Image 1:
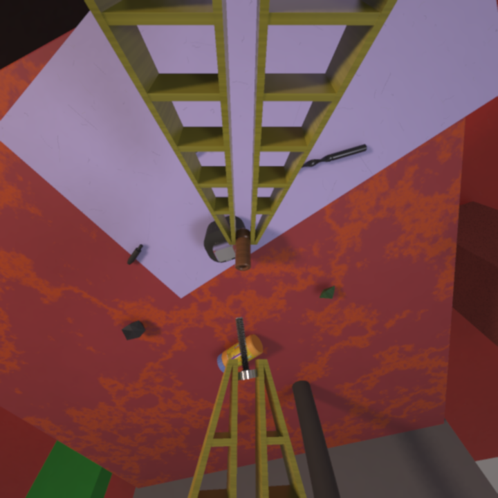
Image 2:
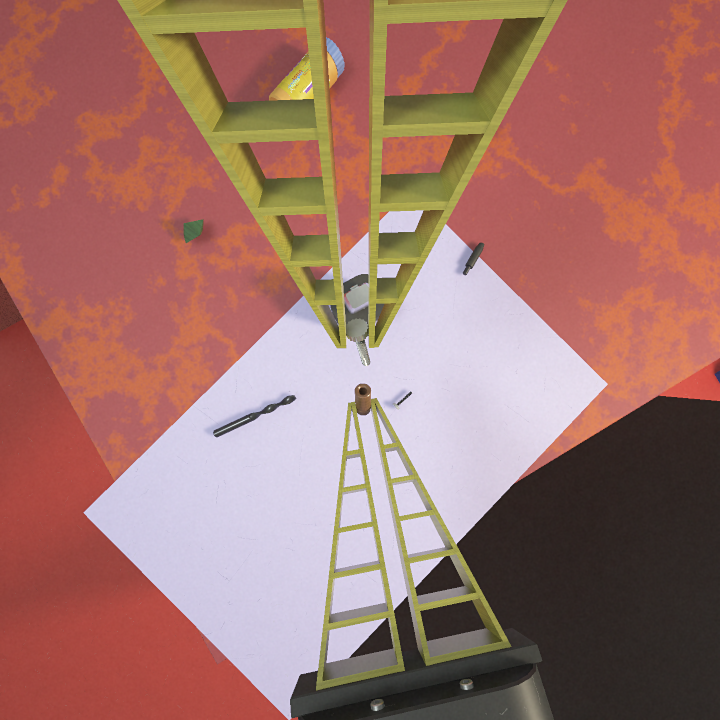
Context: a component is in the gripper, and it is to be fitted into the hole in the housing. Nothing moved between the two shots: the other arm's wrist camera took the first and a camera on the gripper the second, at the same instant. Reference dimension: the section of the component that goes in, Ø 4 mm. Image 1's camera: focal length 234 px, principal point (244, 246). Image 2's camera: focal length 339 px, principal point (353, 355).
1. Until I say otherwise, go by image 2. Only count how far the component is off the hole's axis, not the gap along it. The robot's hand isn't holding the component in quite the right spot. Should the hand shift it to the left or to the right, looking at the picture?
It should shift it to the left.
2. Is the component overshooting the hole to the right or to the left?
right
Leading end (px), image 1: (239, 318)
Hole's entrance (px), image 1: (242, 267)
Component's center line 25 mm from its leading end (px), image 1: (246, 375)
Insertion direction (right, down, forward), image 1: [0.00, -0.87, 0.50]
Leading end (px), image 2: (366, 362)
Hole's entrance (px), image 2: (362, 390)
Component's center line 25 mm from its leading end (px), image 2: (356, 329)
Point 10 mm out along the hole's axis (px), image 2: (362, 381)
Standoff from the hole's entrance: 27 mm
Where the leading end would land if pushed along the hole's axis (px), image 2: (366, 390)
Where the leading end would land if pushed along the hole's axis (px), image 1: (239, 267)
